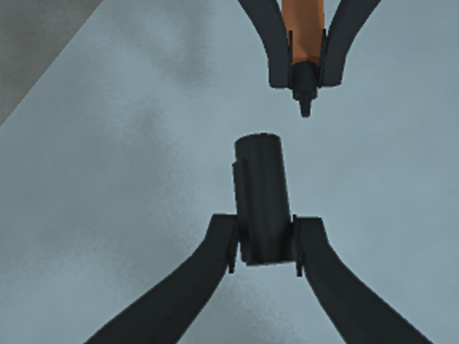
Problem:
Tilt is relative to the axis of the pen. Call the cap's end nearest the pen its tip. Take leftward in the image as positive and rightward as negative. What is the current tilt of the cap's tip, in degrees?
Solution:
6°
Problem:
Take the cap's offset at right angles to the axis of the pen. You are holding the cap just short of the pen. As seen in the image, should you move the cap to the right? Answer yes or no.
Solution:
Yes
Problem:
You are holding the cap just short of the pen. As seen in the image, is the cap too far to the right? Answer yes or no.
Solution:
No
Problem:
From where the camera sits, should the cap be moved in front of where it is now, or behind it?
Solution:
behind
